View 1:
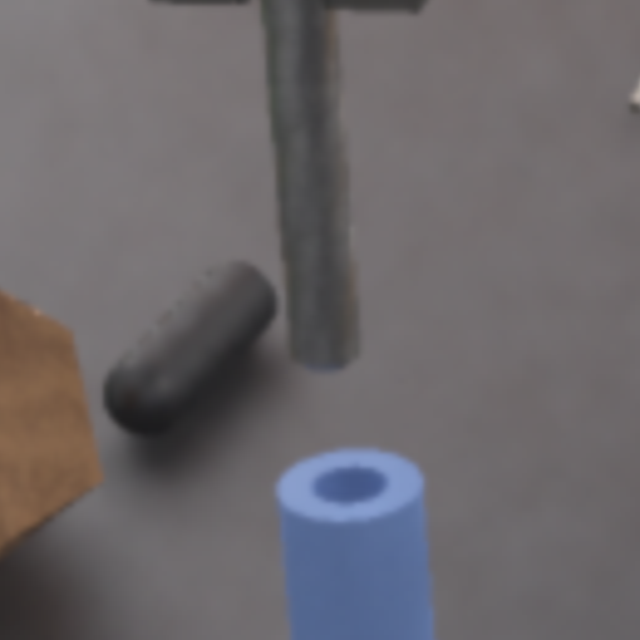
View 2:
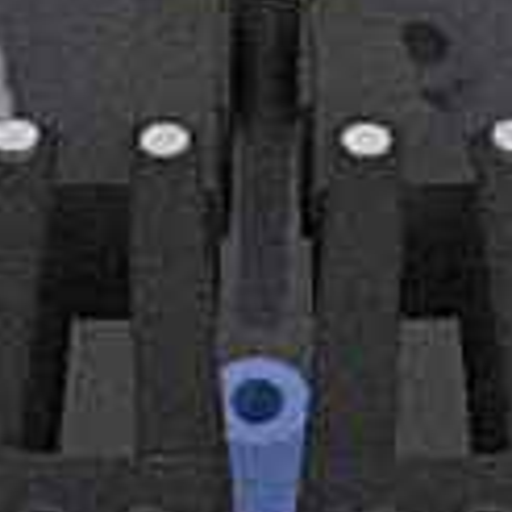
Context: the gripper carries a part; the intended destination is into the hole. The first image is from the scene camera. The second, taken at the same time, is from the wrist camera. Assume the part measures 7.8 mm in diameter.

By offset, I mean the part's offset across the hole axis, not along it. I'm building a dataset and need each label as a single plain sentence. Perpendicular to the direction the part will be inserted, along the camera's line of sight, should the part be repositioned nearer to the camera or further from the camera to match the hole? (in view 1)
It should be repositioned further from the camera.

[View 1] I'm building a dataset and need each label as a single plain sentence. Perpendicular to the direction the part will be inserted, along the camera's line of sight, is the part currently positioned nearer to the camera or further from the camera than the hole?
It is positioned nearer to the camera.

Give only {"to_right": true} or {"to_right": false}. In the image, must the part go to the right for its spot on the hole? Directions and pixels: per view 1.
{"to_right": true}

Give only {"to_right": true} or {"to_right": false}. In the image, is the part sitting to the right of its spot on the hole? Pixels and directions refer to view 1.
{"to_right": false}
